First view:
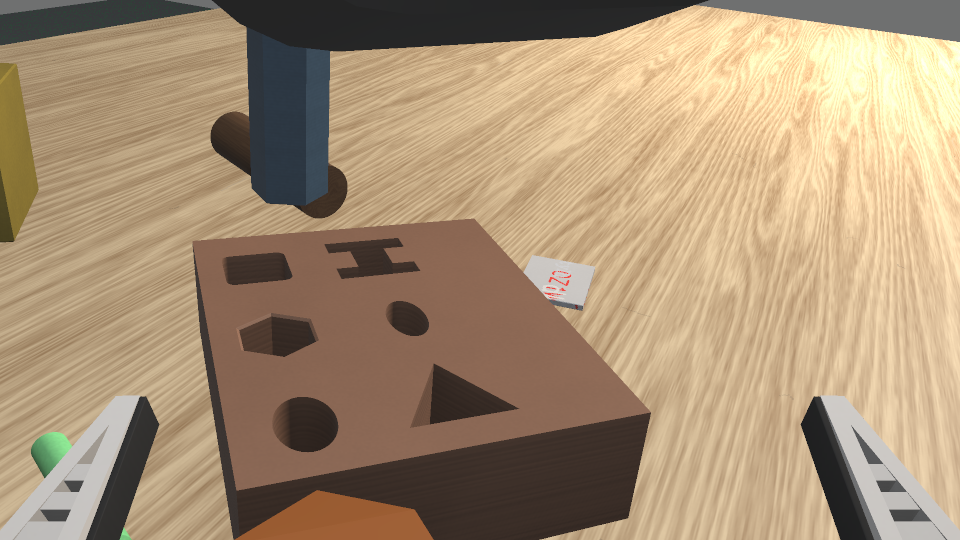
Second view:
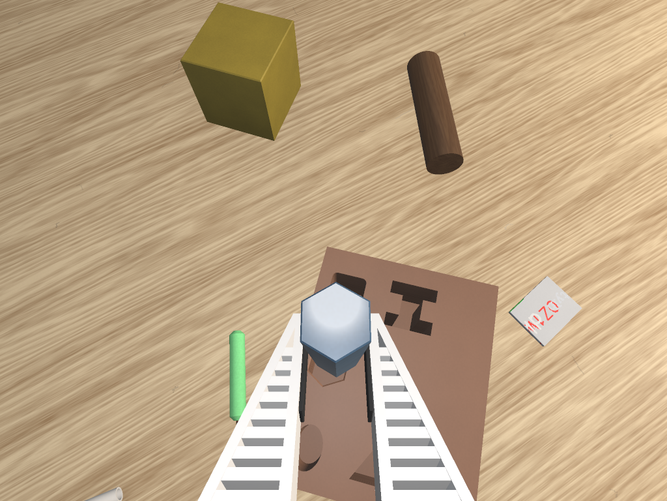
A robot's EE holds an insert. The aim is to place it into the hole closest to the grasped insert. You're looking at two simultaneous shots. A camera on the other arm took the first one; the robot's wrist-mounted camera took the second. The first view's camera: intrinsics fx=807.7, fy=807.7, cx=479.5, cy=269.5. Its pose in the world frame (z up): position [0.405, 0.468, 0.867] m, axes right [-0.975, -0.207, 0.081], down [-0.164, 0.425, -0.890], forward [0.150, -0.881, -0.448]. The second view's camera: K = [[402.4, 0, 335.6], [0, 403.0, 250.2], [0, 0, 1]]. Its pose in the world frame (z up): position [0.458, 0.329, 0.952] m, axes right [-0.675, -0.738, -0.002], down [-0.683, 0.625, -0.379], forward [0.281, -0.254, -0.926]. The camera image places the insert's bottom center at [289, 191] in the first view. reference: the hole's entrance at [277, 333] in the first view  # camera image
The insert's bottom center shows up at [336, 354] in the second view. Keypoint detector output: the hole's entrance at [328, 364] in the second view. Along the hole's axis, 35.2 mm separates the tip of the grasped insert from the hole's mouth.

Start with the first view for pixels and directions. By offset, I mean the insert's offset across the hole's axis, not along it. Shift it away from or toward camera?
Toward

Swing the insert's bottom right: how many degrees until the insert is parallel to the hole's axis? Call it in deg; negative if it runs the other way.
1

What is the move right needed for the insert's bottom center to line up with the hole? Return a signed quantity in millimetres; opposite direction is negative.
-4

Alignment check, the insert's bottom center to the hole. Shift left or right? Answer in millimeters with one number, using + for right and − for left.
-4

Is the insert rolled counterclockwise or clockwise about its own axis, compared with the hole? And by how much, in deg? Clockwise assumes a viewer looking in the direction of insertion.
counterclockwise, 14°

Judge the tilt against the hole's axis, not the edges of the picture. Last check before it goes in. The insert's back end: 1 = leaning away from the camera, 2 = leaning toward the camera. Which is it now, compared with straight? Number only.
2
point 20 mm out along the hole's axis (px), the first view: [274, 257]
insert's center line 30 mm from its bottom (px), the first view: [288, 52]
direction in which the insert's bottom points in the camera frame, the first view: [-0.11, 0.87, 0.48]
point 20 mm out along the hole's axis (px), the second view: [327, 358]
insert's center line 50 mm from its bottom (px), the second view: [336, 336]
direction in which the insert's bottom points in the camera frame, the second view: [0.00, 0.34, 0.94]
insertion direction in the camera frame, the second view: [0.00, 0.38, 0.93]
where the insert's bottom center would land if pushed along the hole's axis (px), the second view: [336, 365]
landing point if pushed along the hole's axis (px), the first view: [293, 331]

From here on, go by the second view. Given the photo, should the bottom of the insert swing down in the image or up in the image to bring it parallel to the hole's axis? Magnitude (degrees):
down, 3°

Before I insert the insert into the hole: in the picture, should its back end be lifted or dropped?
Lifted

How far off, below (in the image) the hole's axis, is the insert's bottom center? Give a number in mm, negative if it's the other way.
1

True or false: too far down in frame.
True
